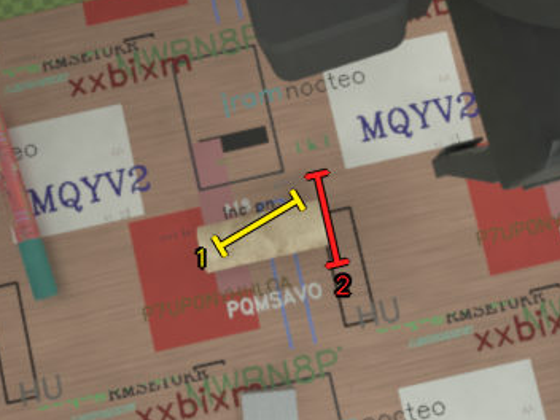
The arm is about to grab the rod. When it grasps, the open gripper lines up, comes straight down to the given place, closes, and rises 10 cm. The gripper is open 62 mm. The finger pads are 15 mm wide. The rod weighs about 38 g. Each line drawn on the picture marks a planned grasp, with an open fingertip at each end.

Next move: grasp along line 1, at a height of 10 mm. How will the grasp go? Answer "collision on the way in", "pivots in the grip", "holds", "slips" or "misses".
collision on the way in
